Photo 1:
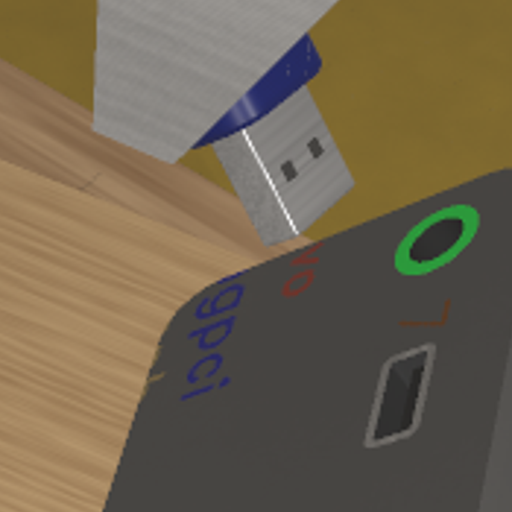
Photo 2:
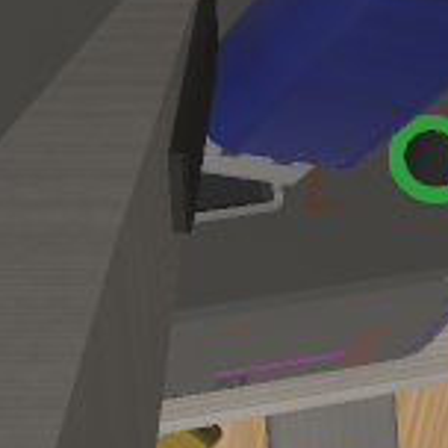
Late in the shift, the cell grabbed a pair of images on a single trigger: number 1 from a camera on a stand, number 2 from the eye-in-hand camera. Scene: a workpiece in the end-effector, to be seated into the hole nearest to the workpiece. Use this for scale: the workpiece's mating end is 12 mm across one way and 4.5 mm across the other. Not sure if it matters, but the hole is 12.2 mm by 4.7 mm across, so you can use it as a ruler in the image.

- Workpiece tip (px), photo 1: [311, 216]
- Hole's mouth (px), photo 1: [400, 395]
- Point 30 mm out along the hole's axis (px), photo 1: [244, 191]
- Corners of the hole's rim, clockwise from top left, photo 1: [391, 363], [428, 349], [410, 429], [372, 442]
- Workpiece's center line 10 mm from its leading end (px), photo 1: [265, 127]
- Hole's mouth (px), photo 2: [219, 189]
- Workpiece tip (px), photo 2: [236, 155]
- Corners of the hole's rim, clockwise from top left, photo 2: [162, 177], [268, 162], [275, 201], [168, 217]
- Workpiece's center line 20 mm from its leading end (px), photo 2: [320, 73]
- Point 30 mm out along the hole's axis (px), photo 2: [231, 93]
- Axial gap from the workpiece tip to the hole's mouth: 24.4 mm
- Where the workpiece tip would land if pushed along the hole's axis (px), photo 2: [225, 225]
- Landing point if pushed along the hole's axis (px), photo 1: [435, 382]
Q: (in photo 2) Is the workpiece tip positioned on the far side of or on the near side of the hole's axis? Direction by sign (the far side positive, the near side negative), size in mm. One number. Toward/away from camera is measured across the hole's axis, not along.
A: -4.1
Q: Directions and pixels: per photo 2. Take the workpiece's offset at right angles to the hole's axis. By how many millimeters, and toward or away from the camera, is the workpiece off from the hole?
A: 4.1 mm toward the camera.
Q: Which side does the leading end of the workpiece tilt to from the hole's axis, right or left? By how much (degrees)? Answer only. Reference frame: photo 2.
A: Left, 18 degrees
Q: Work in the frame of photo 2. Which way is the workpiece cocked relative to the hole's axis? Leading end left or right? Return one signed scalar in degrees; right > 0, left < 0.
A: -18
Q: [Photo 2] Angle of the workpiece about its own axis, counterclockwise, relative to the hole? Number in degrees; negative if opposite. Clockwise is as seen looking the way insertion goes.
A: -11
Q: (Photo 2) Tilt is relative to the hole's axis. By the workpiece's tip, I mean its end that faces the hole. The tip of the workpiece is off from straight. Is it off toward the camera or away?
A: toward
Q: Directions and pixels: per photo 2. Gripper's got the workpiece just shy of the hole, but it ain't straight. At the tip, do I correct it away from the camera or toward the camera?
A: Away
